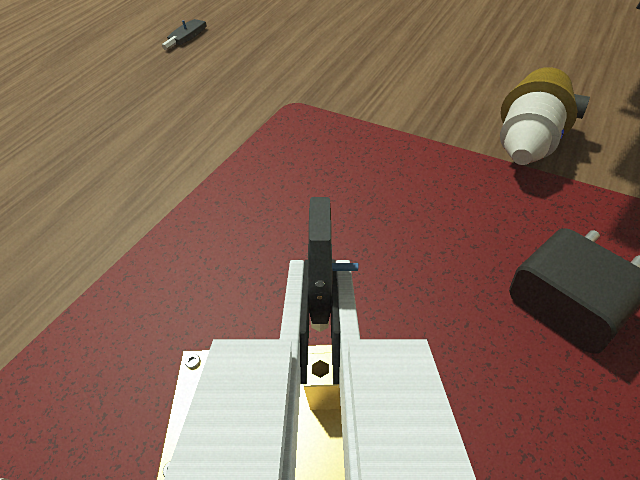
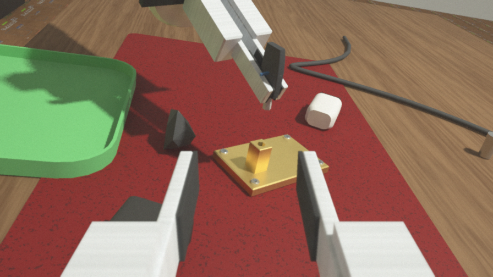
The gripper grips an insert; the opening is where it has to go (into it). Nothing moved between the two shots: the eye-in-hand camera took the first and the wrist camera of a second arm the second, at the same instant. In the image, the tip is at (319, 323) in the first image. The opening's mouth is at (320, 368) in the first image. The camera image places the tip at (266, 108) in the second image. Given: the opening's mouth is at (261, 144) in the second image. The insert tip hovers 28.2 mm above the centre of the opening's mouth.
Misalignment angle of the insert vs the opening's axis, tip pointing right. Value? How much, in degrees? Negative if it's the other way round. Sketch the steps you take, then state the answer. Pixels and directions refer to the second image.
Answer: Tip at (266, 108)
30 mm back along its center line: (273, 66)
If it were straight, that would be at (276, 65)
The difference has a component of 3.1 px left
At about 1.63 px/mm, that's 3.1 / 1.63 = 1.9 mm
Its rear end leans asin(1.9 / 30) = 4° that way, so its tip points right
Final answer: 4
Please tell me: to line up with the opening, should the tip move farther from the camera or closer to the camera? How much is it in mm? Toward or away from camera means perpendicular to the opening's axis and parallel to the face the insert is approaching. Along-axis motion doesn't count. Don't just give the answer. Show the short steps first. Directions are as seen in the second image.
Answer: The second image: tip at (266, 108), opening at (261, 144)
The first image: tip at (319, 323), opening at (320, 368)
Let g be the gap along the axis, d the offset away from the second image's camera, and s the offset to the right in the second image
s ≈ -1.7 mm
In the second image it looks 23.4 mm out along the axis: 0.86 g + 0.5 d = 23.4
In the first image it looks 2.5 mm across the axis (right is positive): -0.82 d - 0.58 s = 2.5
Solving: g = 28.3 mm, d = -1.8 mm
Final answer: Farther, 1.8 mm
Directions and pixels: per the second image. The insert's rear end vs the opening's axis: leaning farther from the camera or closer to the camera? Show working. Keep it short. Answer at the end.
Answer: If it were straight, the insert would be seen about 65° from end-on
It's seen about 61° from end-on
Its rear end leans 65 - 61 = 4° closer to the camera, so its tip points farther from the camera
Final answer: Closer
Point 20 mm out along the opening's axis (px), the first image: (314, 338)
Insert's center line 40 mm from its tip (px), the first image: (319, 227)
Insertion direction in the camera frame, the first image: [0.09, 0.65, 0.76]
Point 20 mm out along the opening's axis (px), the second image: (266, 118)
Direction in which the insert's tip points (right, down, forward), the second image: [-0.11, 0.83, 0.54]
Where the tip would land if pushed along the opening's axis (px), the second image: (258, 144)
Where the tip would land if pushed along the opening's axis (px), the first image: (327, 368)
